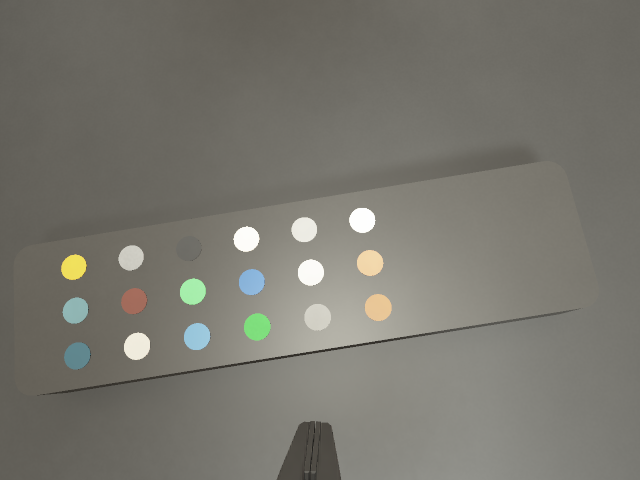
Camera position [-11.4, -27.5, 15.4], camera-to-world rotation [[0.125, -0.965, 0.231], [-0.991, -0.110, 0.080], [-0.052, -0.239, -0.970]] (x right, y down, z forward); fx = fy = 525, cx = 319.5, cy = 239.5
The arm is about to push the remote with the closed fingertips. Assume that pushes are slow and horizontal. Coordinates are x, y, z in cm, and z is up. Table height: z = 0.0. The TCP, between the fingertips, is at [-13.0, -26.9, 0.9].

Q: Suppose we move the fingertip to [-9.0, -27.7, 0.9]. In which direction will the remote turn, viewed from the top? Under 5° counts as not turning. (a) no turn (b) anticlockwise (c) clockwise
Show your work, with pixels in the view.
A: The push goes from [315, 428] to [365, 281].
In the view, it goes mostly up.
The center of mass is at [298, 280].
The push's line passes right of the center of mass.
Pushing up, right of the center of mass, turns it counterclockwise.
Answer: b

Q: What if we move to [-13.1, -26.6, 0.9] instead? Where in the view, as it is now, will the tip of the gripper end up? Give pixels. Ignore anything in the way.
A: [306, 430]
